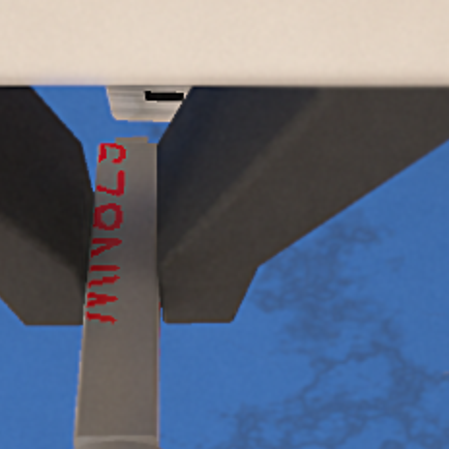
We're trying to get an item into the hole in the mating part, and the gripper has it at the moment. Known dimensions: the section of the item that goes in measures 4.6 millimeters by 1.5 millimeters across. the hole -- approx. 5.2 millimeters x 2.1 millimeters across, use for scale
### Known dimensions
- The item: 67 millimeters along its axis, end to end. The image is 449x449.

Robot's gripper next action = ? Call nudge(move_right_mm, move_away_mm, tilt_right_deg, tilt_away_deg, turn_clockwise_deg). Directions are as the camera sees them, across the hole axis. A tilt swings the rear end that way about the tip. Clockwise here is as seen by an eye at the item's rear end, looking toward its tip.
nudge(3.7, -7.8, -3, 18, -2)

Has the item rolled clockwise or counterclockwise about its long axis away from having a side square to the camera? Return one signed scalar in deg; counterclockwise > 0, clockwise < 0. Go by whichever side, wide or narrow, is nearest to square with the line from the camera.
5

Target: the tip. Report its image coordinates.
(131, 140)

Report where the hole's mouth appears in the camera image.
(164, 96)

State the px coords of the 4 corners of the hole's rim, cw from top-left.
(144, 91), (183, 92), (184, 102), (145, 100)

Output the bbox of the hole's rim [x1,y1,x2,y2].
[144, 91, 184, 102]

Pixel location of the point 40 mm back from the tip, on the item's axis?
(121, 372)

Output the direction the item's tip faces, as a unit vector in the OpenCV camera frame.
[-0.05, -0.73, 0.68]

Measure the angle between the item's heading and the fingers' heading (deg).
68 deg

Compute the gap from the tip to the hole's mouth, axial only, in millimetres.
2.5 mm

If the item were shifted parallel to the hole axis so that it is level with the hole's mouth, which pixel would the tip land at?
(133, 125)

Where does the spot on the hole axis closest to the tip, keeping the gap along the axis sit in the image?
(162, 112)
